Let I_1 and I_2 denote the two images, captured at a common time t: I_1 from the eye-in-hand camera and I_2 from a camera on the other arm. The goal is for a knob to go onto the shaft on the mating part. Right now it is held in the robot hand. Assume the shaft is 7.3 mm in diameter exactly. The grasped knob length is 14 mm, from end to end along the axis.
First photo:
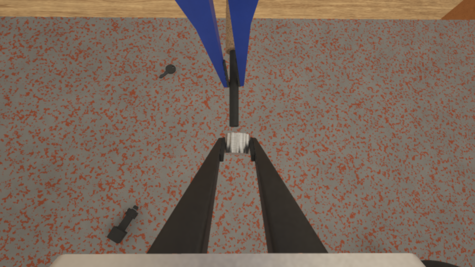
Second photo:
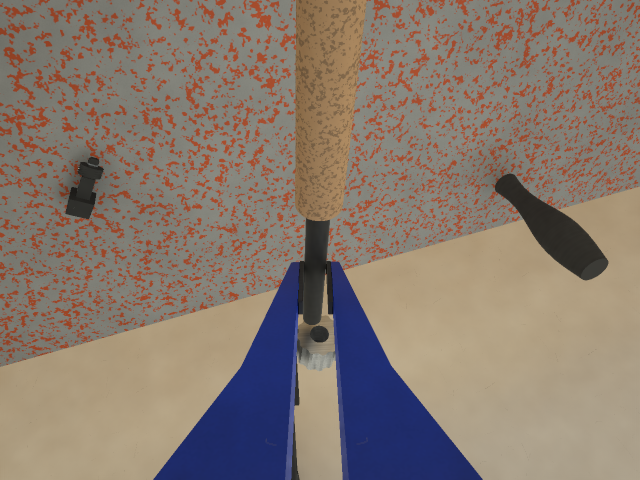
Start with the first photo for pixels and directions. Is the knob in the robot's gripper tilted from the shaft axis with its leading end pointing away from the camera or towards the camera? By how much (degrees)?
0°
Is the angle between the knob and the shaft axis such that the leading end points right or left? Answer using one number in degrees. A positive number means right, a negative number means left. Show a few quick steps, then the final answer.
Leading end at (237, 134)
10 mm back along its center line: (237, 148)
If it were straight, that would be at (237, 148)
The difference has a component of 0.7 px left
At about 1.36 px/mm, that's 0.7 / 1.36 = 0.5 mm
Its tail end leans asin(0.5 / 10) = 3° that way, so its leading end points right
=> 3
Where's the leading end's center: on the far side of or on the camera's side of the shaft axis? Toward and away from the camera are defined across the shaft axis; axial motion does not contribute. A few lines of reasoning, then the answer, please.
The first photo: leading end at (237, 134), shaft at (234, 126)
The second photo: leading end at (319, 334), shaft at (312, 317)
Let g be the gap along the axis, d the offset away from the first photo's camera, and s the offset to the right in the first photo
s ≈ 2.8 mm
In the first photo it looks 6.5 mm out along the axis: 0.98 g + 0.21 d = 6.5
In the second photo it looks 6.5 mm out along the axis: 0.51 g - 0.85 d - 0.13 s = 6.5
Solving: g = 7.4 mm, d = -3.6 mm
=> Camera's side
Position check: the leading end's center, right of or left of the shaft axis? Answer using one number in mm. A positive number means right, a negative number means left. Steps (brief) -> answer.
Leading end at (237, 134), shaft at (234, 126)
Gap along the axis ≈ 7.4 mm
Pushed straight on, it lands at (237, 125)
Its miss has a component of 3.8 px right
Scale that way ≈ 1.32 px/mm
Offset = 3.8 / 1.32 = 2.9 mm
=> 2.9
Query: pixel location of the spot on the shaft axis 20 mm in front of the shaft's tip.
(233, 152)
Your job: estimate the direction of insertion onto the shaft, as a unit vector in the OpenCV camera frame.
[0.00, -0.98, 0.20]
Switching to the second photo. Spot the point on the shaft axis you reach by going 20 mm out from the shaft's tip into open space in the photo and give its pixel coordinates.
(310, 341)
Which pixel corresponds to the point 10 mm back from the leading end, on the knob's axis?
(317, 345)
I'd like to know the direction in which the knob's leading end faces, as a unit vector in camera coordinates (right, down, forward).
[0.10, -0.65, -0.76]
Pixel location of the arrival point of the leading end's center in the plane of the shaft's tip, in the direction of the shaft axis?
(320, 324)
